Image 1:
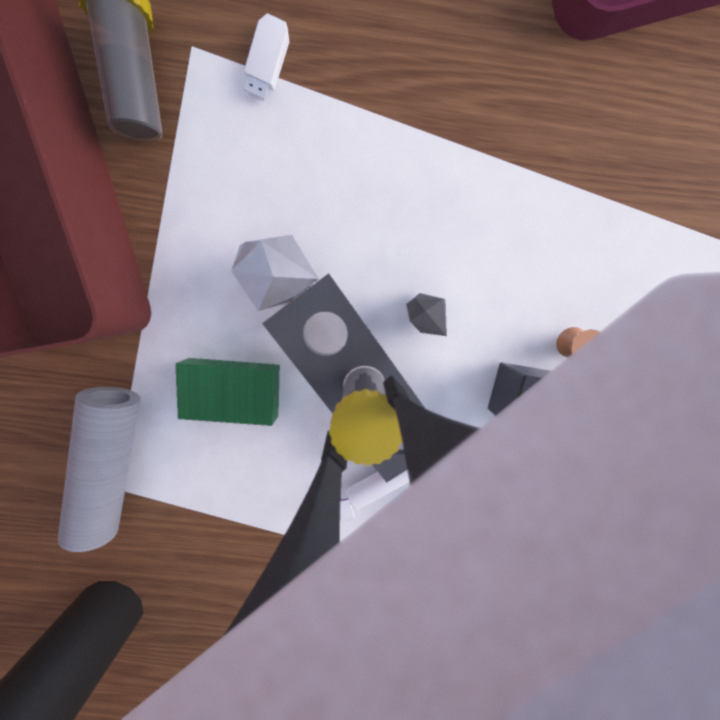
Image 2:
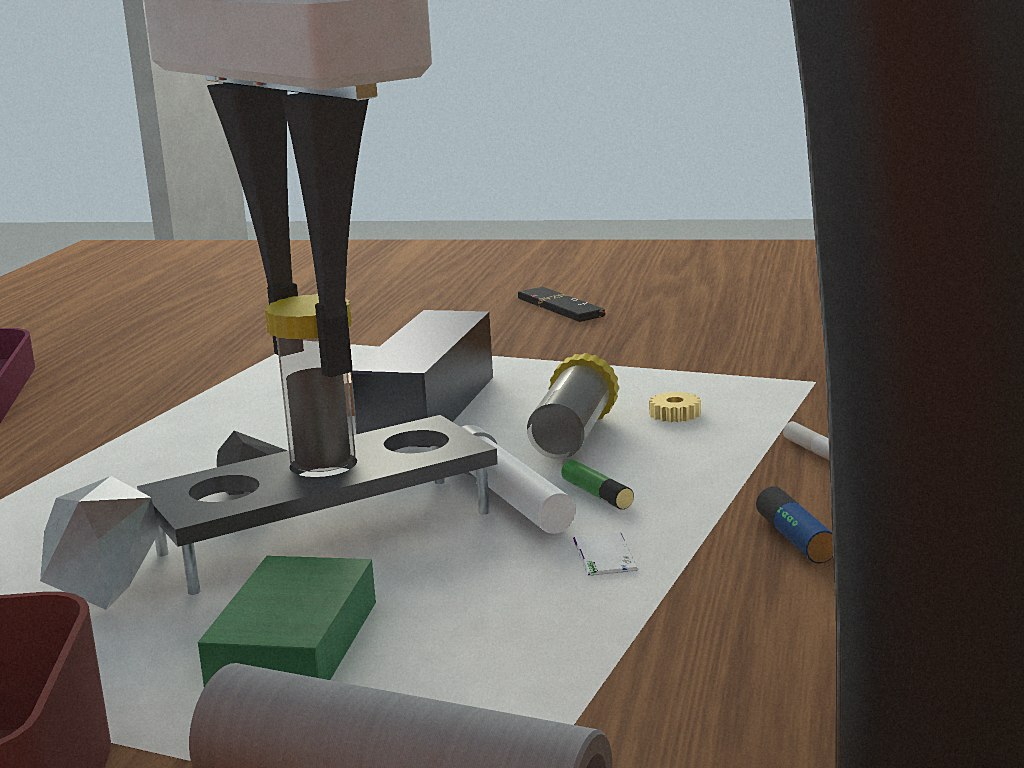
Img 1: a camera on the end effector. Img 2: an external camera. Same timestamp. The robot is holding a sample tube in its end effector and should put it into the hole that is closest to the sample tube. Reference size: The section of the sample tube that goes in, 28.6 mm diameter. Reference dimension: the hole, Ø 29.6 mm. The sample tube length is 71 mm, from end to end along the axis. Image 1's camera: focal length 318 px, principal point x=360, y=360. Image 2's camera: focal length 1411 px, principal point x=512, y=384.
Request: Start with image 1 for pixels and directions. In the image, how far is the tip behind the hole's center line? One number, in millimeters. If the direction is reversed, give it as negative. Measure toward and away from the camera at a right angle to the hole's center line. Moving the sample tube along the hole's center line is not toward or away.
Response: 0
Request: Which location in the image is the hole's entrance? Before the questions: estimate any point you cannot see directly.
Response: x=364, y=386
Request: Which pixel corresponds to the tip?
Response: x=364, y=387
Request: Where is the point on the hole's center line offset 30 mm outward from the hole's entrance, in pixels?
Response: x=365, y=401
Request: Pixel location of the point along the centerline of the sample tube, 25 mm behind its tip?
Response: x=365, y=399
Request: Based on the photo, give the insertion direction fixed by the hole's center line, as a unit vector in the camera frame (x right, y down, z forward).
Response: [0.00, -0.21, 0.98]
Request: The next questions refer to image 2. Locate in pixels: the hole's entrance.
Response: x=323, y=464
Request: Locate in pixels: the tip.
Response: x=323, y=461
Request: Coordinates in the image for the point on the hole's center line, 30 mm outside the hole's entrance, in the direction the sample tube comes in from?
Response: x=316, y=399
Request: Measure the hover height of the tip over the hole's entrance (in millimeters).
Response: 1
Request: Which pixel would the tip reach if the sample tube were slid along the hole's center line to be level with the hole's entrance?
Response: x=323, y=463
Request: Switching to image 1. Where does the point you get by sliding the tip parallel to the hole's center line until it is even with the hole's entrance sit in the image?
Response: x=364, y=386
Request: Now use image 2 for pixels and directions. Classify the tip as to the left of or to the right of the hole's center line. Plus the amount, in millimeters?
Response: 0 mm
